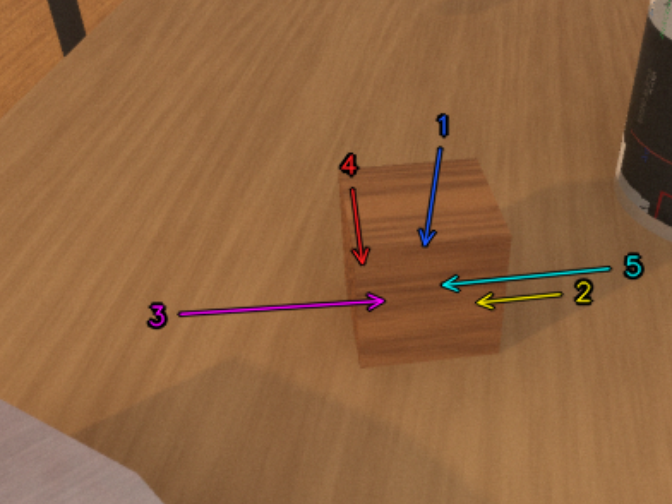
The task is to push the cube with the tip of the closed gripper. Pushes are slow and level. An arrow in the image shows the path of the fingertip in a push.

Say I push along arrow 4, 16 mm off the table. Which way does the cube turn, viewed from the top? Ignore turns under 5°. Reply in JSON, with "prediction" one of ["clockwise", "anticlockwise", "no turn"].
{"prediction": "anticlockwise"}

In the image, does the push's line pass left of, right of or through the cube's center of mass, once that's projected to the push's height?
Left of it

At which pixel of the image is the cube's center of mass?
(419, 262)

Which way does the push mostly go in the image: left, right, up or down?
down

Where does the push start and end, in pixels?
From (352, 189) to (362, 263)
